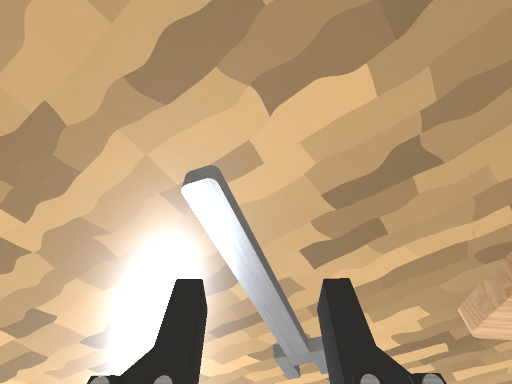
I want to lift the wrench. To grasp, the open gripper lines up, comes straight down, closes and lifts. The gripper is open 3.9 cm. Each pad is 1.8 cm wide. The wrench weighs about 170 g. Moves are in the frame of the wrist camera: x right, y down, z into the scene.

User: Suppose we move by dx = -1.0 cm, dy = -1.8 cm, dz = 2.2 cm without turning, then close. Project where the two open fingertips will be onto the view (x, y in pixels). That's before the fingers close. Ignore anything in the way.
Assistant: (189, 234) and (284, 234)

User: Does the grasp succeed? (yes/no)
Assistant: yes
